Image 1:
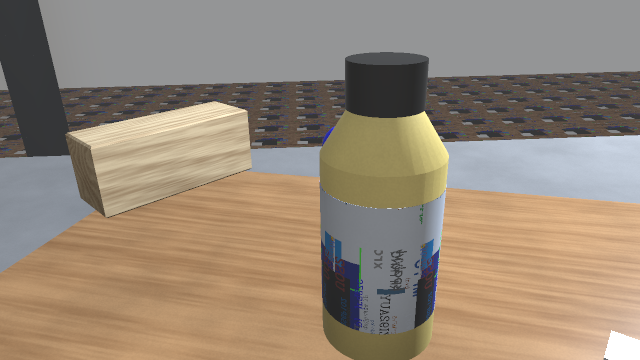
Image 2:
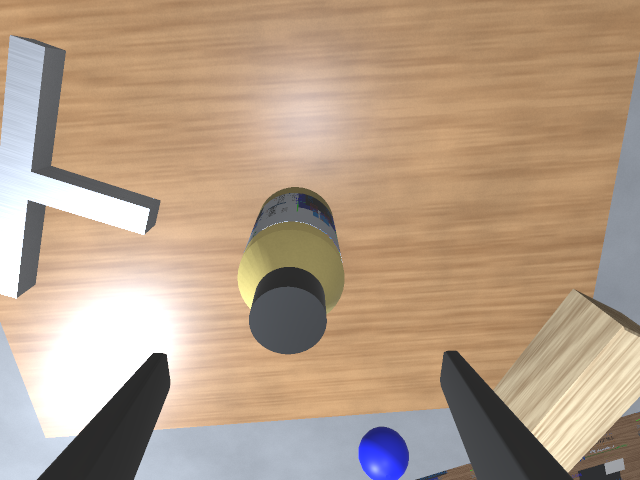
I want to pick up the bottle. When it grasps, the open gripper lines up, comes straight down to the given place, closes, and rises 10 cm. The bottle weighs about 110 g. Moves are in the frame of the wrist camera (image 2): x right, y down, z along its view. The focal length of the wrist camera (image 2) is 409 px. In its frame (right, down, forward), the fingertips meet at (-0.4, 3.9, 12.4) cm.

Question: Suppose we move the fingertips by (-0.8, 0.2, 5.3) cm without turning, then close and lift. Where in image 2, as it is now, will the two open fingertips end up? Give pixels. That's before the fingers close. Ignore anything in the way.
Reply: (196, 334) and (387, 333)

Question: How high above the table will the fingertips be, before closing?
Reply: 8.8 cm

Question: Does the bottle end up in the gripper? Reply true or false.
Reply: false

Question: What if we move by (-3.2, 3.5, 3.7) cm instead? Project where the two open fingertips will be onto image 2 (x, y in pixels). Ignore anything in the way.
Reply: (121, 429) and (333, 426)

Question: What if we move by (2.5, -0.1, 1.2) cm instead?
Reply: (258, 354) and (506, 352)

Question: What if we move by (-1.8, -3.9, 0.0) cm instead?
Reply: (108, 238) and (382, 238)

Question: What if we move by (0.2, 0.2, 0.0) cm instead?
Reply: (175, 374) and (447, 371)

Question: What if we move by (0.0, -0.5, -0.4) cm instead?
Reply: (163, 355) and (445, 353)

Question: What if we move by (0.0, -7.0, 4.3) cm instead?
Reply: (207, 163) and (410, 165)

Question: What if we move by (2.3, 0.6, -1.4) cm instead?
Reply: (234, 406) and (540, 403)

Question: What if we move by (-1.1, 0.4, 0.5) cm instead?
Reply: (141, 377) and (403, 374)
